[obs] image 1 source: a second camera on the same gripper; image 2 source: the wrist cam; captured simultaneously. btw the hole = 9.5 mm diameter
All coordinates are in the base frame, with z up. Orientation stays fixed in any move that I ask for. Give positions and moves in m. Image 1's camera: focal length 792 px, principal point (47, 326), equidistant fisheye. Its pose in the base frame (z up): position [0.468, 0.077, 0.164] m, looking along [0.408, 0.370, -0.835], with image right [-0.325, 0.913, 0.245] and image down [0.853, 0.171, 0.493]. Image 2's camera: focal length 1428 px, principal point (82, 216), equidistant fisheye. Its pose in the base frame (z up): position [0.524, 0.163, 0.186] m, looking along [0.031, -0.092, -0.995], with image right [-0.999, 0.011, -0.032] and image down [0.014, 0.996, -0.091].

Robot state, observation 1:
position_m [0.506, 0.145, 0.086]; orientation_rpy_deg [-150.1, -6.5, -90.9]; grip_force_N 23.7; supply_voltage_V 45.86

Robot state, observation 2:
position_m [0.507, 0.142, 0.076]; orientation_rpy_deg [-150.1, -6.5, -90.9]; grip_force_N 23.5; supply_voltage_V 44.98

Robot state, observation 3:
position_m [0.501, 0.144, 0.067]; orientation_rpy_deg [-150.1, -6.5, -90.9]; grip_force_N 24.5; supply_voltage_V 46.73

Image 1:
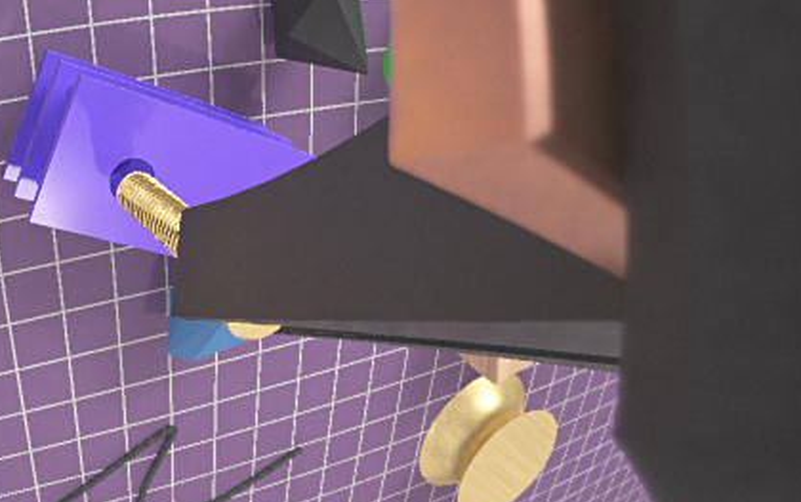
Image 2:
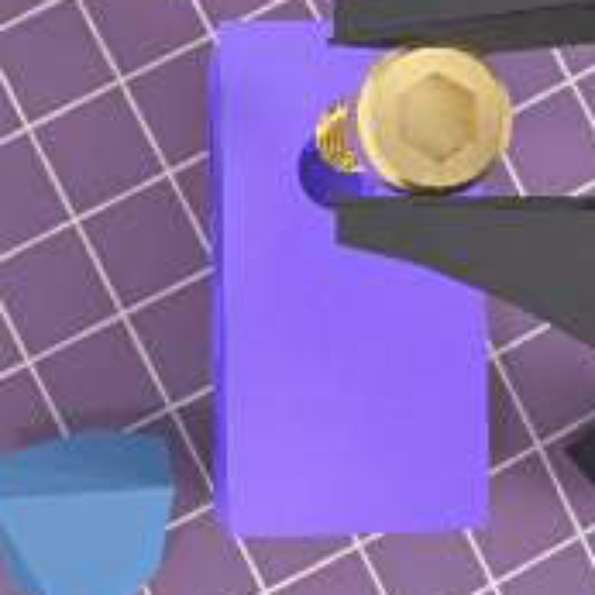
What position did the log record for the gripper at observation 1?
[0.506, 0.145, 0.086]
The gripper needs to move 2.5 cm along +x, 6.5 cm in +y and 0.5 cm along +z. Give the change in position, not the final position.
[0.025, 0.065, 0.005]
